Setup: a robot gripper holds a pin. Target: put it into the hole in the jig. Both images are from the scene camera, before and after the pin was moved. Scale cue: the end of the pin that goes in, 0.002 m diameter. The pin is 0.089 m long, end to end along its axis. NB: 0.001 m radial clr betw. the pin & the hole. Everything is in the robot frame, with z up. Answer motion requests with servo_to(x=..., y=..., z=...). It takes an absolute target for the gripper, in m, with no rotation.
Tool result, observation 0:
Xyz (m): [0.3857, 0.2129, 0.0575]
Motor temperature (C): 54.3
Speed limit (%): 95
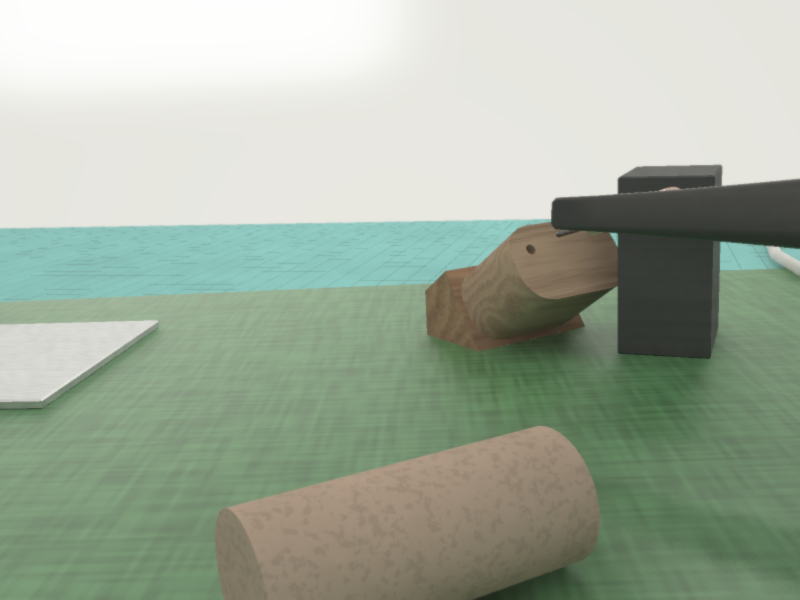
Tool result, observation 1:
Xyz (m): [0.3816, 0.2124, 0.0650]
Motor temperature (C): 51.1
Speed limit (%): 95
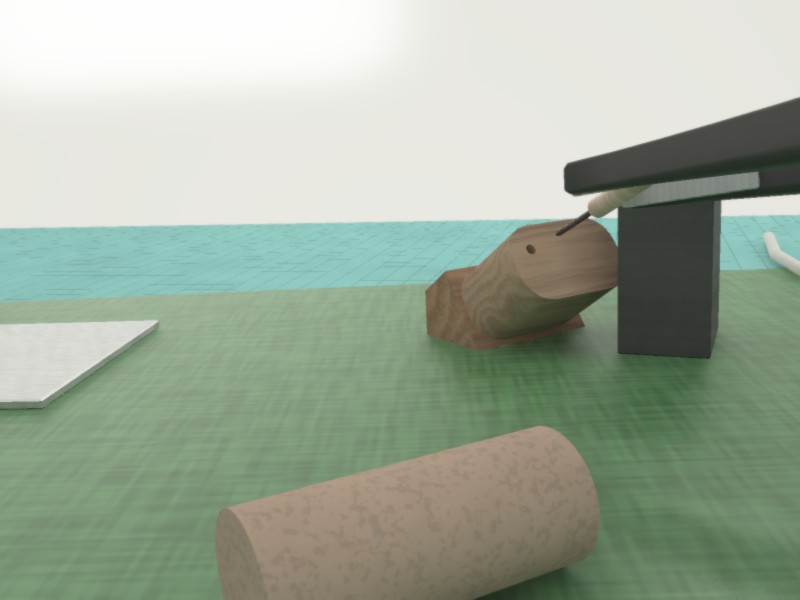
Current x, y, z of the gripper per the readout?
[0.3816, 0.2124, 0.0650]
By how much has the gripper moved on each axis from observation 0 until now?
[-0.0041, -0.0005, 0.0075]
